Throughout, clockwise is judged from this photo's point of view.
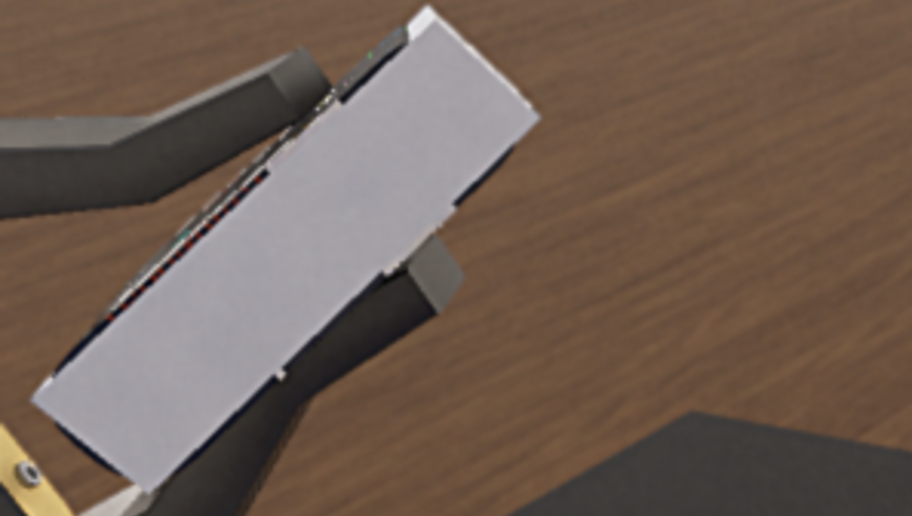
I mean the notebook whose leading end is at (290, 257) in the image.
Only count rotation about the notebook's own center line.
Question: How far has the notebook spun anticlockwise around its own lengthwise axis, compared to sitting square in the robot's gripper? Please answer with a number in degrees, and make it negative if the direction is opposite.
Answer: 13
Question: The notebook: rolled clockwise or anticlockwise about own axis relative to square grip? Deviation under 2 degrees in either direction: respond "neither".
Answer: Anticlockwise
